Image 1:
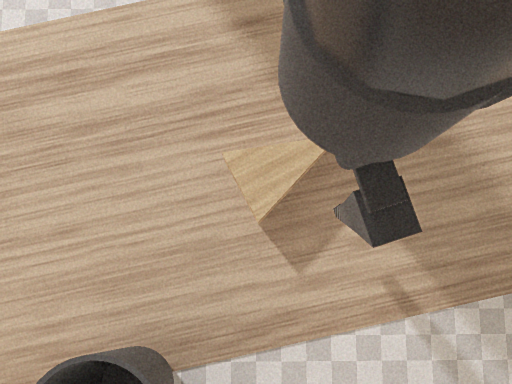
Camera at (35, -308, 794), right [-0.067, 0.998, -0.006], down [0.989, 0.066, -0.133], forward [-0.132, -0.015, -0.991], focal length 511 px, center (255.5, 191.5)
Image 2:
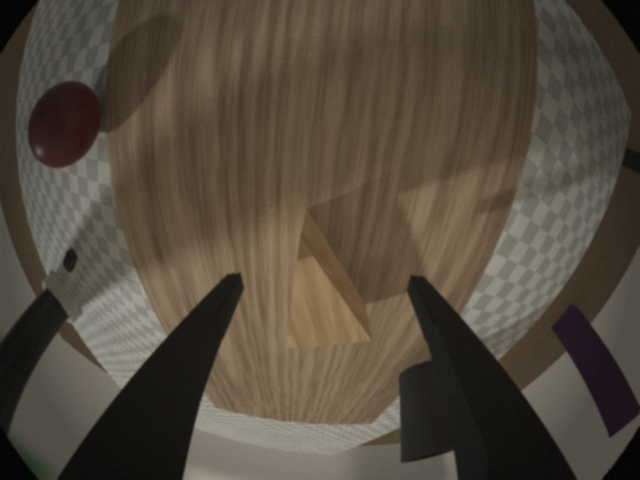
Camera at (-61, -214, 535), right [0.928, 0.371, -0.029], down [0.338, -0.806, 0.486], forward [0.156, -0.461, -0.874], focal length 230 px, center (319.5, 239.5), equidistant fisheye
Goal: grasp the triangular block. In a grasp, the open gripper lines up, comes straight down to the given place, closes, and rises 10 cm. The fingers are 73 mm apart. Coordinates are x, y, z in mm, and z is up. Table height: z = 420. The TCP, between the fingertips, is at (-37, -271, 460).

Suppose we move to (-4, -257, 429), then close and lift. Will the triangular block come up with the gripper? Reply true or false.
false

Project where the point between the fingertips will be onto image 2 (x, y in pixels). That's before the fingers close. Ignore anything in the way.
(392, 245)
